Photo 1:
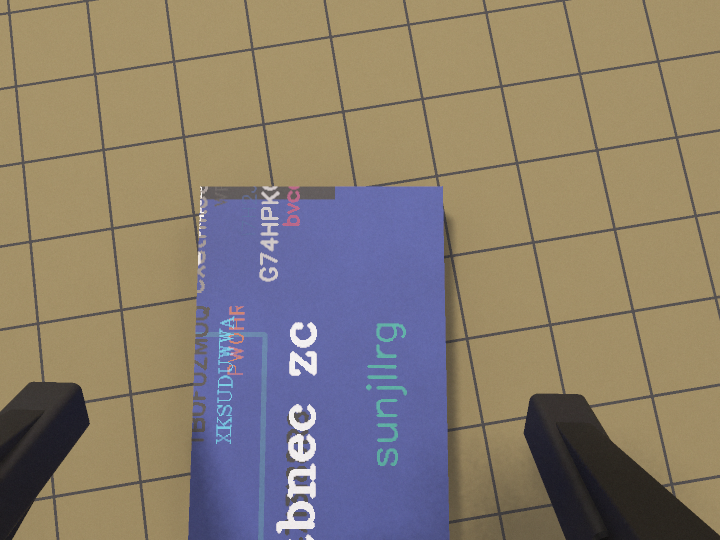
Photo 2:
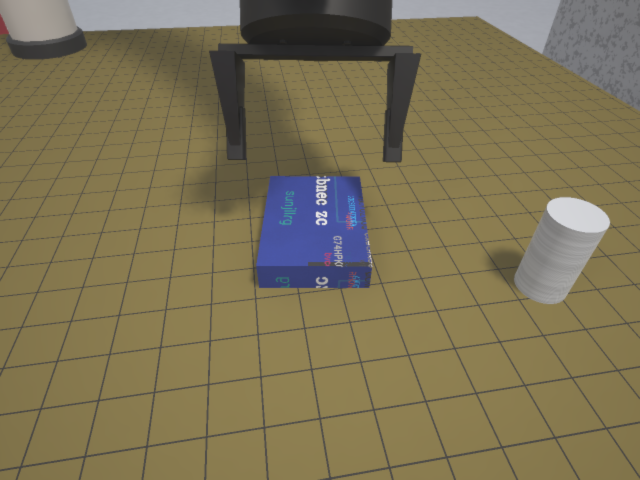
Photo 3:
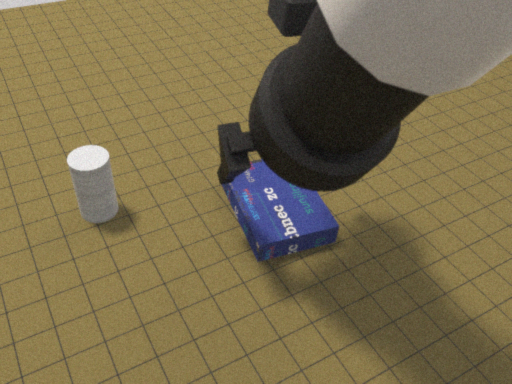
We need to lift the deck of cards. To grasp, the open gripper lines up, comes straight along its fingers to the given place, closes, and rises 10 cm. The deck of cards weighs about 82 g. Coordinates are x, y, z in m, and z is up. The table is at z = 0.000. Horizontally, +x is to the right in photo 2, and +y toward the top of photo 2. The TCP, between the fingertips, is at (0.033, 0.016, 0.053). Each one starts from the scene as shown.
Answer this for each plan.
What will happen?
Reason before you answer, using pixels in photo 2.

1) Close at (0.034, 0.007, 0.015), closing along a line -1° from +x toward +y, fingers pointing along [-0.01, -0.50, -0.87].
Open fingertips: (251, 219) and (379, 221)
Their height above the table: 0.015 m
Way in: clear.
The fingers overlap it by 0.005 m from their tips.
Width at the pads: 0.063 m
Once gripped, the pads press on it head-on.
Weight: about 82 g
Center of mass: (314, 226)
The pads can hold that.
Answer: It's held firmly, and lifts cleanly.

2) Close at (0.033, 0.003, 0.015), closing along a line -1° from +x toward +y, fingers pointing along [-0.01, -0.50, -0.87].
Open fingertips: (250, 223) and (379, 225)
Their height above the table: 0.015 m
Way in: clear.
The fingers overlap it by 0.006 m from their tips.
Width at the pads: 0.063 m
Once gripped, the pads press on it head-on.
Weight: about 82 g
Center of mass: (314, 226)
The pads can hold that.
Answer: It's held firmly, and lifts cleanly.

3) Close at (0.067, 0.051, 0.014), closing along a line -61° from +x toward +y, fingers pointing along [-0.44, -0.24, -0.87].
Open fingertips: (334, 156) and (396, 213)
Their height above the table: 0.014 m
Way in: clear.
The fingers overlap it by 0.002 m from their tips.
They only catch its edge, so the first finger pushes it aside.
Answer: A finger catches its edge, and pushes it aside.

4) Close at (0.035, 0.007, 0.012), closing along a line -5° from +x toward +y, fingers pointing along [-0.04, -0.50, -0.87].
Open fingertips: (255, 220) and (381, 227)
Their height above the table: 0.012 m
Way in: clear.
The fingers overlap it by 0.008 m from their tips.
Width at the pads: 0.064 m
Once gripped, the pads press on it about 5° from head-on.
Weight: about 82 g
Center of mass: (314, 226)
The pads can hold that.
Answer: It's held firmly, and lifts cleanly.
